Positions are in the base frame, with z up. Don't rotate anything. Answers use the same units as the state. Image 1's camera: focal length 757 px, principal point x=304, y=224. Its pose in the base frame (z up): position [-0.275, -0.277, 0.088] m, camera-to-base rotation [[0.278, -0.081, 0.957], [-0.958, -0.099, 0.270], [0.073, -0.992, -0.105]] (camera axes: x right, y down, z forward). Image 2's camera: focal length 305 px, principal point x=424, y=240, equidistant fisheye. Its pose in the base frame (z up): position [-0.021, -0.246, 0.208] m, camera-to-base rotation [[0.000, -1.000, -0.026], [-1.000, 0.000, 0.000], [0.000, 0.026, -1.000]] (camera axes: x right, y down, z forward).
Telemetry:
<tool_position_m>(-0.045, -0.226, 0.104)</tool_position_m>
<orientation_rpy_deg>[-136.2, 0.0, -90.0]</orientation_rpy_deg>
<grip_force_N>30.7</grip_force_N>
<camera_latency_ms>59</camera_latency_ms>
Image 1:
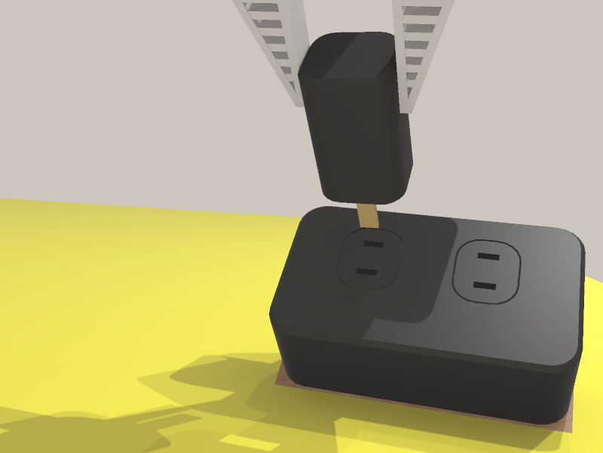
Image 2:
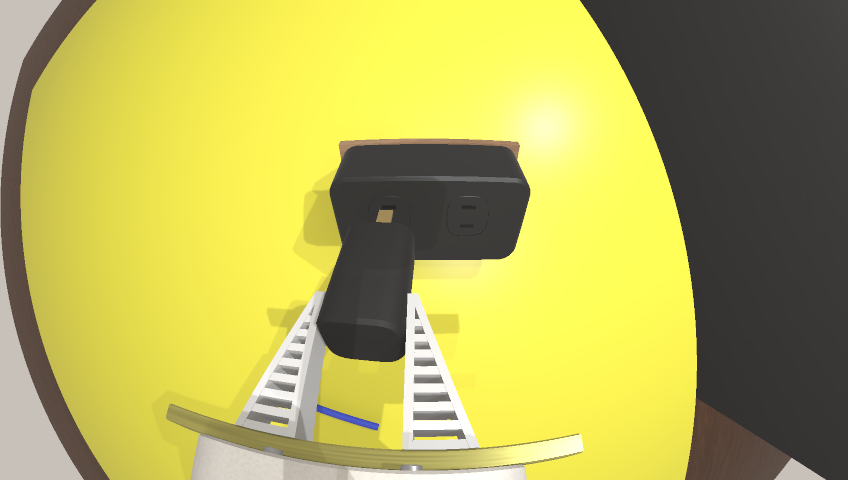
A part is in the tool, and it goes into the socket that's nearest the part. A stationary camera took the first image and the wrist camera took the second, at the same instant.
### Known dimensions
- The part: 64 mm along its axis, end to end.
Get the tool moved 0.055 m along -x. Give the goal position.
(-0.100, -0.226, 0.104)
